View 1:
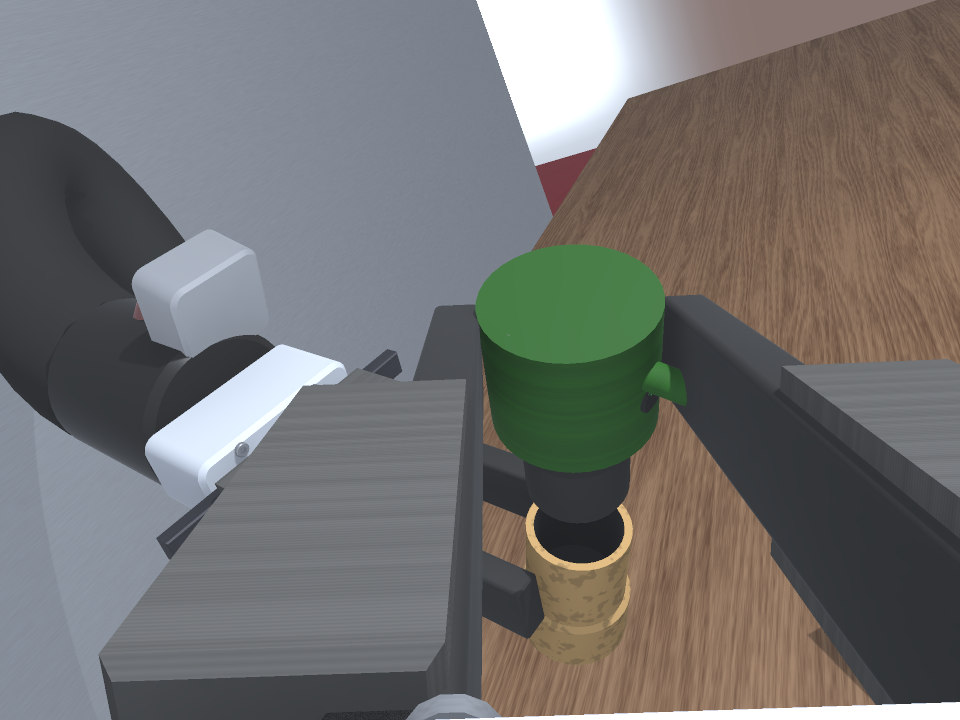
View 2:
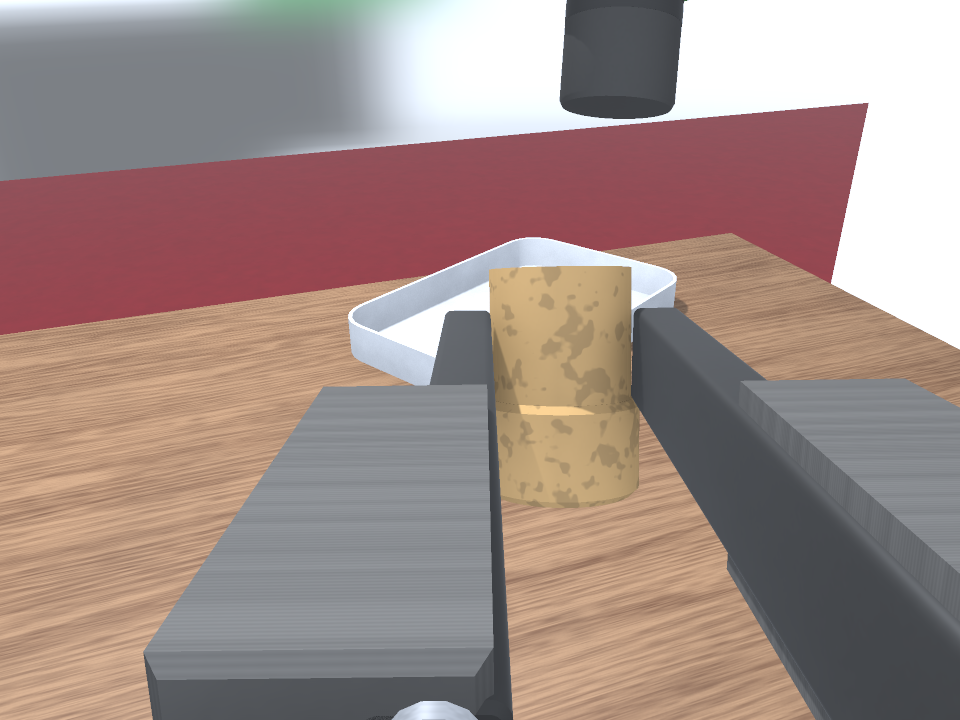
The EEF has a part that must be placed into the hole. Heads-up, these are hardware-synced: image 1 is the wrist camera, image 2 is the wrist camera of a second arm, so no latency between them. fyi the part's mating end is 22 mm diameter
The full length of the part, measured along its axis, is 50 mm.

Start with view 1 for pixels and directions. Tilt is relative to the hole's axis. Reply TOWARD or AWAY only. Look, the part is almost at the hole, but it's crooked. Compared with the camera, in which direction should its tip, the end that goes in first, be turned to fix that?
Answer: TOWARD
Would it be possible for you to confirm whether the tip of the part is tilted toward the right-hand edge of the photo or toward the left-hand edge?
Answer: It is tilted toward the right-hand edge.
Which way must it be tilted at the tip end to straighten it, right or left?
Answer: left
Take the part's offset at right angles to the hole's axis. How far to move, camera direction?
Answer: 12.6 mm away from the camera.
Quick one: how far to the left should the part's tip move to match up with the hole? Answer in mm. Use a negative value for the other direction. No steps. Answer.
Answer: -0.9
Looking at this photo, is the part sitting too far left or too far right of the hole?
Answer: It's sitting too far left.
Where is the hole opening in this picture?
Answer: (578, 525)
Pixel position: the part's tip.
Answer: (577, 482)
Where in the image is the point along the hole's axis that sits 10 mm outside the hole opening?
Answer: (580, 499)
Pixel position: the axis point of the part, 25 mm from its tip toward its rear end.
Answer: (573, 401)
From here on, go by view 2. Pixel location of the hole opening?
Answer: (559, 268)
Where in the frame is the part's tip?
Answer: (616, 108)
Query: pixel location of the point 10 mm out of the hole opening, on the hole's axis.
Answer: (559, 215)
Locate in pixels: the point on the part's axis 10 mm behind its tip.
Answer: (620, 54)
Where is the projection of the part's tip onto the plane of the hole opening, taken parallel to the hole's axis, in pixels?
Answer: (616, 268)
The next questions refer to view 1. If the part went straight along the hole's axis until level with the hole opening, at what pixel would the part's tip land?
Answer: (572, 567)
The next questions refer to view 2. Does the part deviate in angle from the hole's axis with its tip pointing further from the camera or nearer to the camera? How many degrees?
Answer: 1° further
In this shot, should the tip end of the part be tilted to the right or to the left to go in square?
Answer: It should be tilted to the right.
